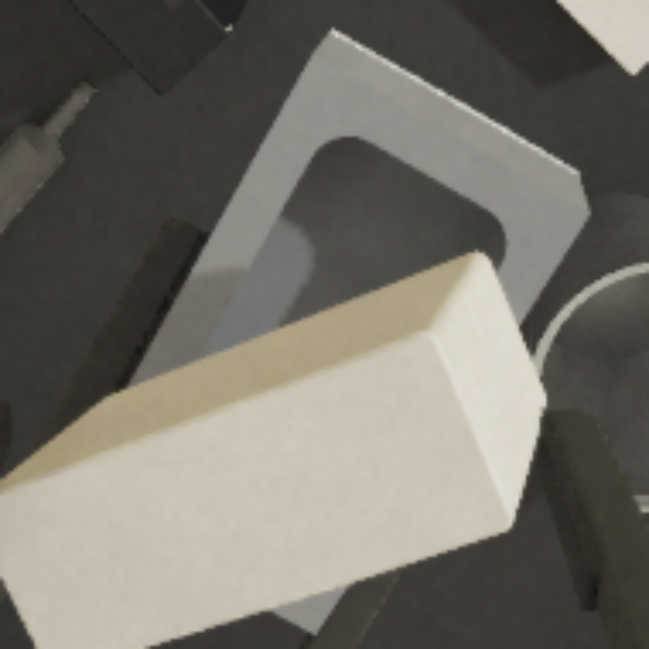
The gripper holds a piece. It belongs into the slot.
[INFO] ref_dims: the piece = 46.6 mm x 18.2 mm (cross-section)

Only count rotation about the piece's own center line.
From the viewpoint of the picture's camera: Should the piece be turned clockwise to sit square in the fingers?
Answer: Yes
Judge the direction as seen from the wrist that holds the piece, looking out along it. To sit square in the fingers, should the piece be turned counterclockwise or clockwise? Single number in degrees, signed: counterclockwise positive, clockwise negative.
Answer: -25
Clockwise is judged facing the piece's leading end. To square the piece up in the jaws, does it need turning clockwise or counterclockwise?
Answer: Counterclockwise
